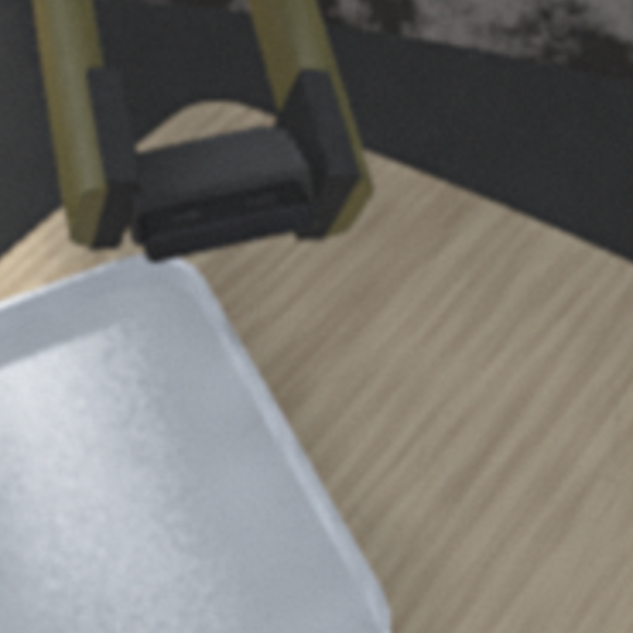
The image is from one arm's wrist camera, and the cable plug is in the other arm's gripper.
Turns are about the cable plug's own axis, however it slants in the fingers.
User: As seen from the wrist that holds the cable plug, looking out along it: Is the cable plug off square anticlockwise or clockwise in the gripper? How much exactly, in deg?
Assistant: clockwise, 16°
